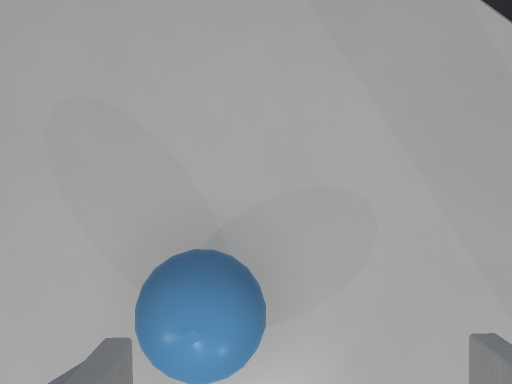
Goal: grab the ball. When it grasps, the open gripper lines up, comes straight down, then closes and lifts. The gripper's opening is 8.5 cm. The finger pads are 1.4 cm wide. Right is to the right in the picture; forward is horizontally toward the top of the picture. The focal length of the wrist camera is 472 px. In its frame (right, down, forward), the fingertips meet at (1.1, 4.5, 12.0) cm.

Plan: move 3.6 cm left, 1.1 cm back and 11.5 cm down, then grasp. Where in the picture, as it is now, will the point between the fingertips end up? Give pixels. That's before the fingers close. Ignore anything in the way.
(206, 295)

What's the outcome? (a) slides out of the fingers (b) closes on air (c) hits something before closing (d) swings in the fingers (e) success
e
